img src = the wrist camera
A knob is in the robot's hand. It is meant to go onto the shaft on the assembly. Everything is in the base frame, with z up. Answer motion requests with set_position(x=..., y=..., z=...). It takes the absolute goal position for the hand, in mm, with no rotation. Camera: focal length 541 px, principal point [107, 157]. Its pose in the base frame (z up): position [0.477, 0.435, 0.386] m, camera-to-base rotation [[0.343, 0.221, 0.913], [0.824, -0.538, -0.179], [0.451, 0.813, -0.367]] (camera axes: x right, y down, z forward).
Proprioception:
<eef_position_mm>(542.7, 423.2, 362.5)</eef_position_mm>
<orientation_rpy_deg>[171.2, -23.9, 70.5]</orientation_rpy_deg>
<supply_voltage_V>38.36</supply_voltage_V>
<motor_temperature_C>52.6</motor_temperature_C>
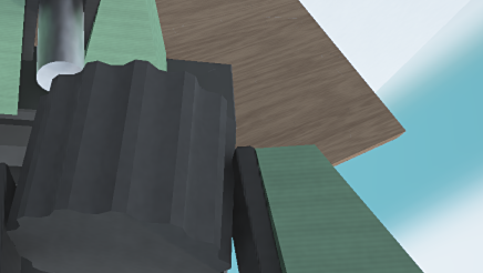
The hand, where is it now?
(542.7, 423.2, 362.5)
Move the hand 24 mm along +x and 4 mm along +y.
set_position(x=566.7, y=427.2, z=362.5)
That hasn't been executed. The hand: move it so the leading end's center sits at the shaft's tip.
set_position(x=545.7, y=416.6, z=347.7)
